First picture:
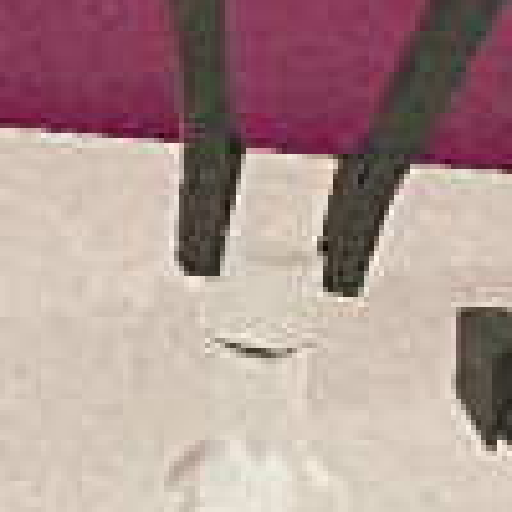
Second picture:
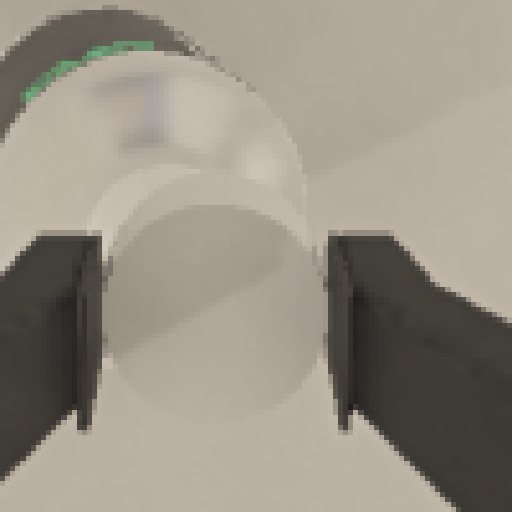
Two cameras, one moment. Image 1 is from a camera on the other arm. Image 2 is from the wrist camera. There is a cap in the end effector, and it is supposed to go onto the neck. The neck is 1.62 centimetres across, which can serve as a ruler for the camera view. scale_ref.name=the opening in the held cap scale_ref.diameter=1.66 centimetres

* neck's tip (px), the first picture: [263, 341]
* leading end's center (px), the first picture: [253, 329]
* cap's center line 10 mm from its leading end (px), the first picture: [265, 276]
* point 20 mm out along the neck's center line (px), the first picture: [270, 234]
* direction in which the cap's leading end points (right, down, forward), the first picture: [-0.19, 0.92, 0.34]
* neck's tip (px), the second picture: [187, 279]
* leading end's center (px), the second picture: [214, 274]
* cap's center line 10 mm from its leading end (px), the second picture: [214, 301]
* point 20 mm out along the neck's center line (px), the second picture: [219, 333]
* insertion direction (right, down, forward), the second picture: [-0.15, -0.24, 0.96]
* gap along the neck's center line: 2.6 mm
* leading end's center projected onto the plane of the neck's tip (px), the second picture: [210, 268]
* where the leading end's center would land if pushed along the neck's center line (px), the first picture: [253, 343]
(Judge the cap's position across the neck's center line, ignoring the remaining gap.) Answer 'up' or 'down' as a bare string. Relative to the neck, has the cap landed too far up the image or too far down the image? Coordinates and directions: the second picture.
up
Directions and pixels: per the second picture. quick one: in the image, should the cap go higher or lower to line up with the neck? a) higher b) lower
b
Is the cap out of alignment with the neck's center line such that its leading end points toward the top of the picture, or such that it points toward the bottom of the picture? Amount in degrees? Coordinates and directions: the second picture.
0.3 degrees up
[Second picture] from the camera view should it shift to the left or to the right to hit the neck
to the left
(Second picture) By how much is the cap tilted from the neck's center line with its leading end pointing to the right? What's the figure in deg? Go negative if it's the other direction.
8.5
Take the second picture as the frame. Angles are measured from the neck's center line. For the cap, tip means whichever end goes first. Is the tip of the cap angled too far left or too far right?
Too far right
